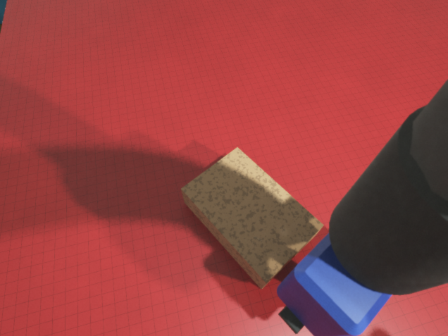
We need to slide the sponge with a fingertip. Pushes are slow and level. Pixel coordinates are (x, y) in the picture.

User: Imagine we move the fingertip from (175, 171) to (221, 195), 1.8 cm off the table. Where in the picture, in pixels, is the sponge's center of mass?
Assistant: (248, 213)

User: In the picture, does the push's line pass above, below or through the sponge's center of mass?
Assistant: Through it

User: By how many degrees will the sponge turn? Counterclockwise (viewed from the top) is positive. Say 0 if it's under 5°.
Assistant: 0
